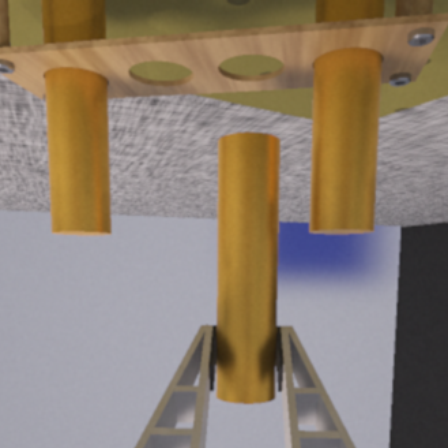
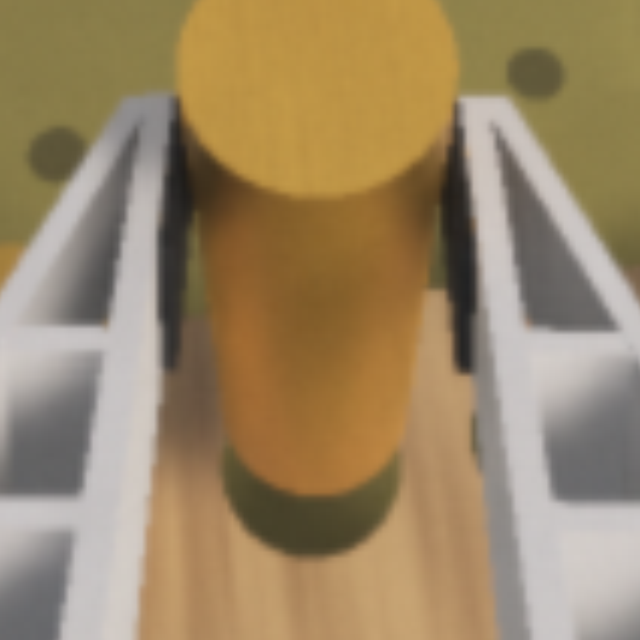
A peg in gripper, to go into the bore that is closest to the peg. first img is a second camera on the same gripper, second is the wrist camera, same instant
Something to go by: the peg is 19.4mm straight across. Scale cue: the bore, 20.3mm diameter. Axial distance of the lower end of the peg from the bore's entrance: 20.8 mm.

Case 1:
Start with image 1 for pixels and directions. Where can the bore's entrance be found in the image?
(251, 68)
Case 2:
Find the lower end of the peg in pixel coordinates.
(249, 141)
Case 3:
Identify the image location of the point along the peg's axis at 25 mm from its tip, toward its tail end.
(248, 224)
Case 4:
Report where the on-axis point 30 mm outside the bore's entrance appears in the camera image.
(250, 172)
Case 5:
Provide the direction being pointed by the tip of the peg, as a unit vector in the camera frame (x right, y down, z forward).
[0.01, -0.99, -0.11]
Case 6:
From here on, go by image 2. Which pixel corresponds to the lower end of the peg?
(314, 399)
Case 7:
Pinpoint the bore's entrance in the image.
(311, 465)
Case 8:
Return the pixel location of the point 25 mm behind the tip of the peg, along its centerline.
(315, 321)
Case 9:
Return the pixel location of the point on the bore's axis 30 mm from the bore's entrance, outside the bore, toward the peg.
(310, 376)
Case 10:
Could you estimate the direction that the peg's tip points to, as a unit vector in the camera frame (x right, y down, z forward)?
[0.02, 0.54, 0.84]
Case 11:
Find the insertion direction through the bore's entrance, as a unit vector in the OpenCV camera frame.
[0.02, 0.56, 0.83]
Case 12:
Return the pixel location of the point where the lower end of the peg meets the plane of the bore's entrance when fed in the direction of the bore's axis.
(314, 458)
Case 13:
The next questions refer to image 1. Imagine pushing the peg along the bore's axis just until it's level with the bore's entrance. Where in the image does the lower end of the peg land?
(250, 69)
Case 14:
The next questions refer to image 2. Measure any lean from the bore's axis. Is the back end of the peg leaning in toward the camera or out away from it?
toward
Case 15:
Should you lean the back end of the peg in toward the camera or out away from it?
away
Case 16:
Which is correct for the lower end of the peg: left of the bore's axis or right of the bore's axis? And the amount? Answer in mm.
0.4 mm right
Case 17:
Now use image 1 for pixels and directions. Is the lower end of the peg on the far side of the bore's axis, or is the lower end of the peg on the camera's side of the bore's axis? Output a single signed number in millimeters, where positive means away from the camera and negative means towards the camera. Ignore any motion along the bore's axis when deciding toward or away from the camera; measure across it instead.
+0.7
